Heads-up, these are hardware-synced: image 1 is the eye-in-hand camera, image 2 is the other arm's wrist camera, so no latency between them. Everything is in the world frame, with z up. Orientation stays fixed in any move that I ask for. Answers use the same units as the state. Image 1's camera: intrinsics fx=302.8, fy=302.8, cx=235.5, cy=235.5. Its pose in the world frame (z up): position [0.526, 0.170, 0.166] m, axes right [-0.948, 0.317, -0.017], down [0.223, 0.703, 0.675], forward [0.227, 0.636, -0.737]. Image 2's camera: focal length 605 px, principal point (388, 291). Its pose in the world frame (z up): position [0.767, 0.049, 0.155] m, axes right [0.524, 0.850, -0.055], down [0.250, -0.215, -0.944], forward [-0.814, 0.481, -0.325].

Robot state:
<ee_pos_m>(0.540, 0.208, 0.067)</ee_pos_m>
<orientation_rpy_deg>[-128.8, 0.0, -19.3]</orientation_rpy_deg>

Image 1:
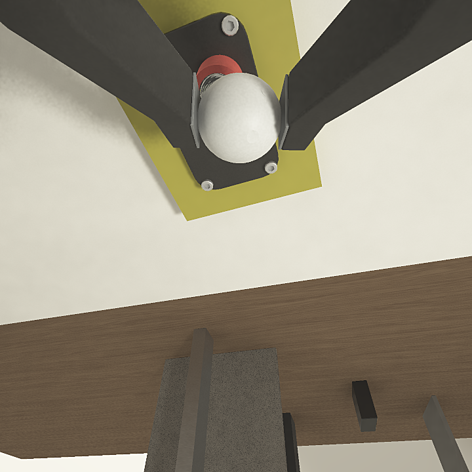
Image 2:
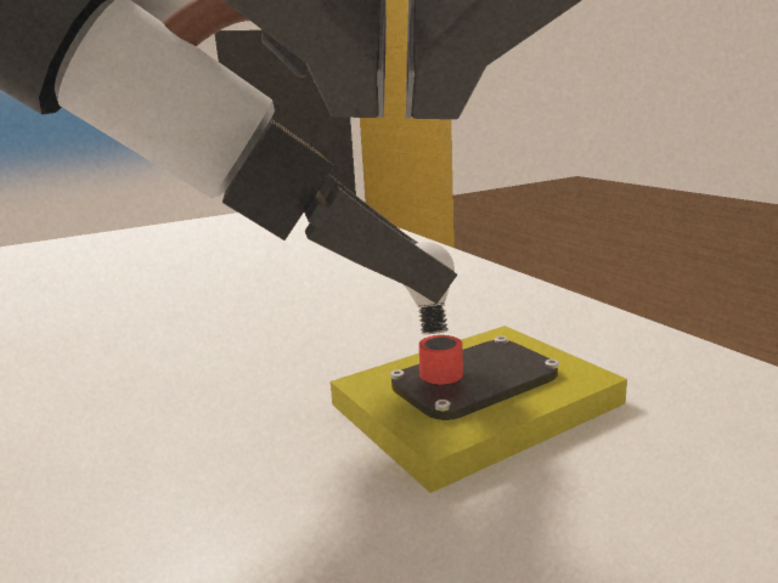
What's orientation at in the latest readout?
[-128.8, 0.0, -19.3]
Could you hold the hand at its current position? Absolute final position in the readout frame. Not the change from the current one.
(0.540, 0.208, 0.067)
